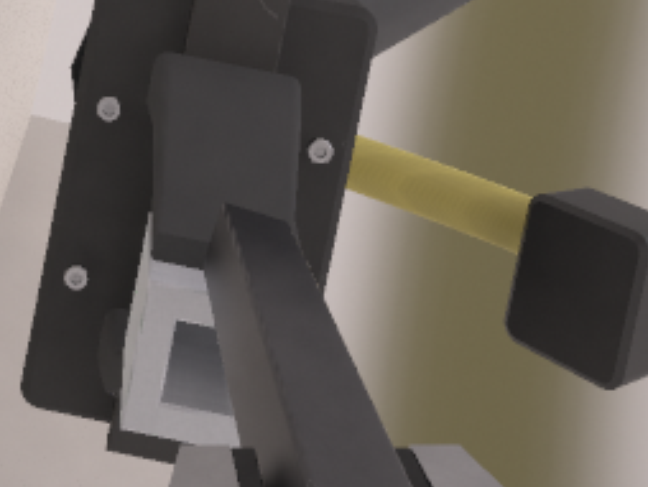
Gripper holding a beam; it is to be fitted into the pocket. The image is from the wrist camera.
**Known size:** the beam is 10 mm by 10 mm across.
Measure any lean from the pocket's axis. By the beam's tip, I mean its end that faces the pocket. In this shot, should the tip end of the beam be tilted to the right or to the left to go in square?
It should be tilted to the right.
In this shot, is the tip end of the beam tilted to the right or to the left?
It's tilted to the left.
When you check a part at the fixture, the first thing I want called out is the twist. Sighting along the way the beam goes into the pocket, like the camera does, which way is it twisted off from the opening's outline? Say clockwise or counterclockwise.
clockwise
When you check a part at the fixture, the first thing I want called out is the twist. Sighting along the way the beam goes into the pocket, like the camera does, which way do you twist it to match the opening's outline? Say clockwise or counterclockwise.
counterclockwise
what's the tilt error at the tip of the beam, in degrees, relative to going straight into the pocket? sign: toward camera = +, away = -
-2°
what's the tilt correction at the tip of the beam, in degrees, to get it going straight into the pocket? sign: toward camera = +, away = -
+2°
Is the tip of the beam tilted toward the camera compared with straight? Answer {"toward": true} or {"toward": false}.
{"toward": false}
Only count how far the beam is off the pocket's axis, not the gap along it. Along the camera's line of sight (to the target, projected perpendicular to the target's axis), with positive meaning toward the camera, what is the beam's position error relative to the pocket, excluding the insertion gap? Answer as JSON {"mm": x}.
{"mm": 17.1}
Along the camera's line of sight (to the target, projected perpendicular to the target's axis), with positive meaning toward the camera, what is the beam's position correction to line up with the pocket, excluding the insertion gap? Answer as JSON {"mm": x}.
{"mm": -17.1}
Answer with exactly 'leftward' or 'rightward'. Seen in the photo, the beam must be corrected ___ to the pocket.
leftward
